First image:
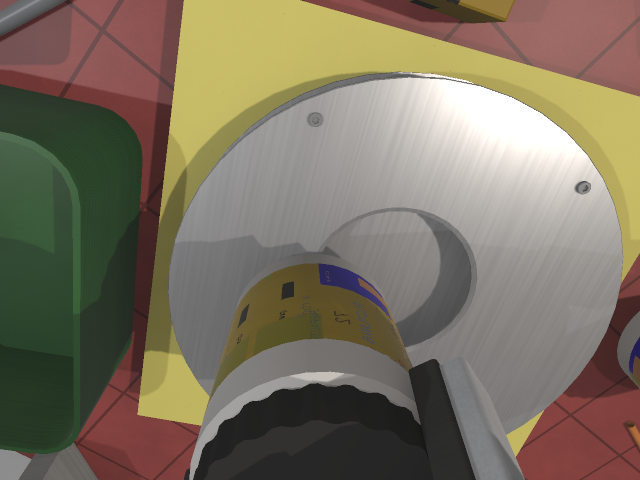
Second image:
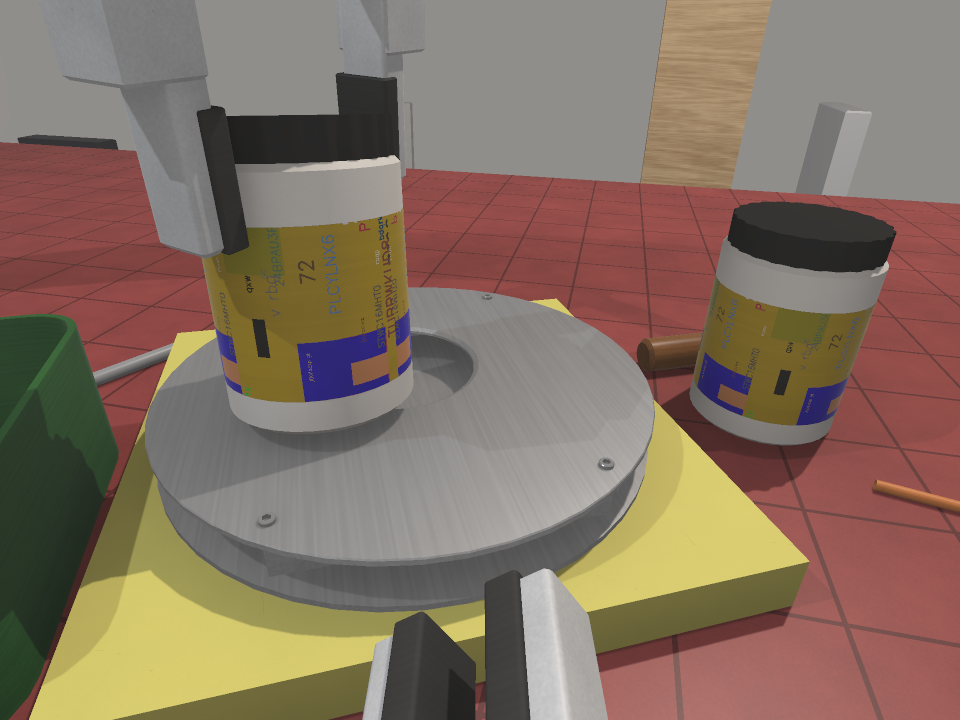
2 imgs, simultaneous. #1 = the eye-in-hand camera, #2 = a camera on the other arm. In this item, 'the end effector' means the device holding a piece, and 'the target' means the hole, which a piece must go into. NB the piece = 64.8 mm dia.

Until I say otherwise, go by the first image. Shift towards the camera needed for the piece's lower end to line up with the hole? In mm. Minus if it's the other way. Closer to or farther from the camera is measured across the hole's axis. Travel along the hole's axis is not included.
10.7
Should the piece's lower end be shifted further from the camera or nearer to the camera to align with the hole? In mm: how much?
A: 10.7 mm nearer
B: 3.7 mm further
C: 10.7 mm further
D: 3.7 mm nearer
A
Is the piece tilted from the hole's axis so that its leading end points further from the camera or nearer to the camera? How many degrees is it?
Further, 6°
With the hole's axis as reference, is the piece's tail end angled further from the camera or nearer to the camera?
Nearer
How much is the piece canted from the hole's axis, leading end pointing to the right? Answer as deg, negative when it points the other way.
-2
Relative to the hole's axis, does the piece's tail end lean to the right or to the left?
Right
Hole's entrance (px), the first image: (392, 286)
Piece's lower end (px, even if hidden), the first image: (312, 324)
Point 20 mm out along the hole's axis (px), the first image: (400, 314)
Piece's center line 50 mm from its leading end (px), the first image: (316, 402)
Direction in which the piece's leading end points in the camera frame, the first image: [-0.04, -0.31, 0.95]
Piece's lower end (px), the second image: (325, 393)
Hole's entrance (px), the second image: (394, 363)
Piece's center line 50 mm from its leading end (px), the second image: (308, 258)
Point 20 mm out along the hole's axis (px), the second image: (391, 319)
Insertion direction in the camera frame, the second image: [-0.02, 0.88, 0.48]
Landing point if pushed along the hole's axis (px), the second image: (326, 401)
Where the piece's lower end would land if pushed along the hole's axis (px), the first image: (312, 319)
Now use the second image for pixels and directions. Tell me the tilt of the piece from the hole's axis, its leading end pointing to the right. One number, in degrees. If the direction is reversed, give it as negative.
0
